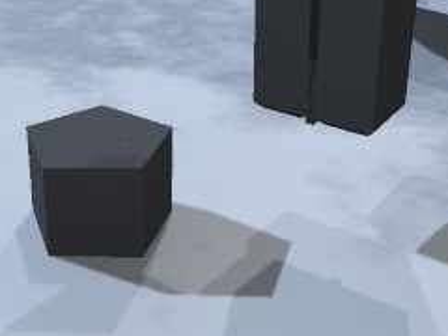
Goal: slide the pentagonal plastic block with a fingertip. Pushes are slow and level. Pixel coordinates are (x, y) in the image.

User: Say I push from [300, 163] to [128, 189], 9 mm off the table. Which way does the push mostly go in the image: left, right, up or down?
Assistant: left

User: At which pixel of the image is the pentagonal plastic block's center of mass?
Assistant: [98, 180]

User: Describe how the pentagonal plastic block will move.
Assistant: It slides along with almost no turn.
